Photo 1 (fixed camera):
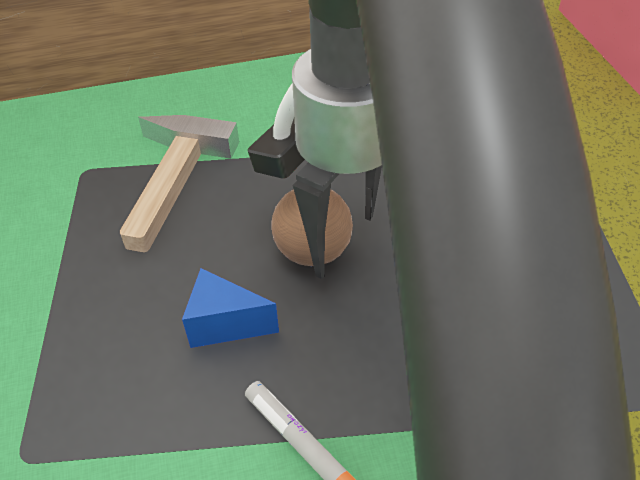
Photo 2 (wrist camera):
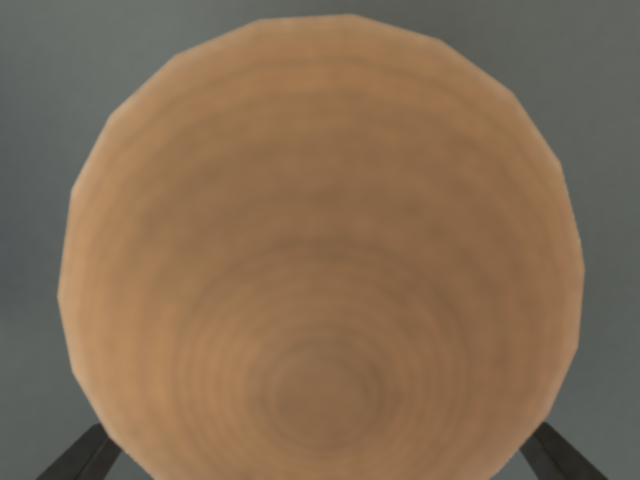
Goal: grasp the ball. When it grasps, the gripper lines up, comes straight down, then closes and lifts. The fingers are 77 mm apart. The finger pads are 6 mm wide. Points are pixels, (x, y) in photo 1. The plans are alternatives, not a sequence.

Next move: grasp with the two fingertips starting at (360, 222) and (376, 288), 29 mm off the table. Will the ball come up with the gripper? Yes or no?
No

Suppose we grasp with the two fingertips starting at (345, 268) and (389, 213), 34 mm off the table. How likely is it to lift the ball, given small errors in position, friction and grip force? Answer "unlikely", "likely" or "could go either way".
unlikely

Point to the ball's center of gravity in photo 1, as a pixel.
(312, 225)
